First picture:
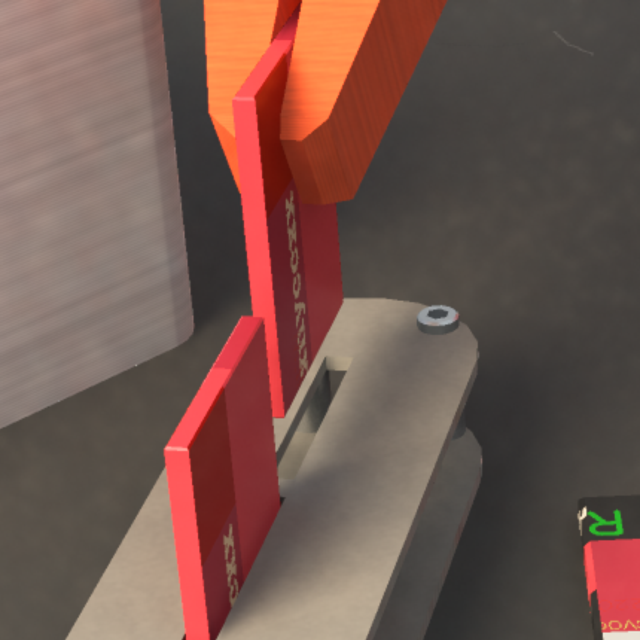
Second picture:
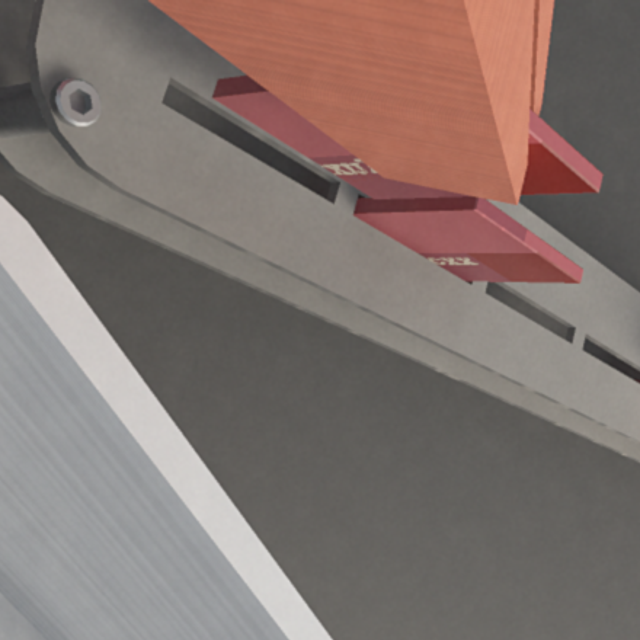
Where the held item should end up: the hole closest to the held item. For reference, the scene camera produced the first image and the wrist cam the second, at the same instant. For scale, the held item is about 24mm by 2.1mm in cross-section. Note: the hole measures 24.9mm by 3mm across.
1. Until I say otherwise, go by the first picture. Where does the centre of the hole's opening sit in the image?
[310, 415]
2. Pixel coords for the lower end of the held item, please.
[305, 358]
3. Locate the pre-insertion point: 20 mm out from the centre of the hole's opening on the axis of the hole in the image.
[296, 231]
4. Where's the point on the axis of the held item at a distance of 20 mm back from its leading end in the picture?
[288, 169]
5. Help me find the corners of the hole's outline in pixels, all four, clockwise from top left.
[325, 355], [353, 357], [294, 479], [263, 477]
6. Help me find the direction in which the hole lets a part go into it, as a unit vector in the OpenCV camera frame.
[0.05, 0.84, 0.54]
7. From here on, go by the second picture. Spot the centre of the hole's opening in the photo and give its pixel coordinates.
[259, 146]
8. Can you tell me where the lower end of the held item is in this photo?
[301, 144]
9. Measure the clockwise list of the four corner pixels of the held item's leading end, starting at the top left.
[216, 79], [377, 183], [373, 199], [210, 97]
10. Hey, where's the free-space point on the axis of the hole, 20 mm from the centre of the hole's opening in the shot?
[388, 135]
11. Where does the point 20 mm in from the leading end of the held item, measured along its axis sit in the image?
[439, 134]
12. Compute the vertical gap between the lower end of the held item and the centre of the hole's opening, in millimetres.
6.5
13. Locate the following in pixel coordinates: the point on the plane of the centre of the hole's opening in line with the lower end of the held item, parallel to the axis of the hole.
[262, 147]
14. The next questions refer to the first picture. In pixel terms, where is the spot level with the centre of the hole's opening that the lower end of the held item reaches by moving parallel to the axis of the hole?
[309, 417]
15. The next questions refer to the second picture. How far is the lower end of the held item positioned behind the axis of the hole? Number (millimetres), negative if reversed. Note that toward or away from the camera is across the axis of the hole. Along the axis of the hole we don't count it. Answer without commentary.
0.4
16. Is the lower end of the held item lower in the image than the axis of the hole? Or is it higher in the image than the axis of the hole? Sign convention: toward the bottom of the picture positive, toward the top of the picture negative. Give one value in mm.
0.2
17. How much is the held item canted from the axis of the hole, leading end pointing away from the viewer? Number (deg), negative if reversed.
0
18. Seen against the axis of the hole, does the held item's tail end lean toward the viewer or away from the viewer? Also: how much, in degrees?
0 degrees
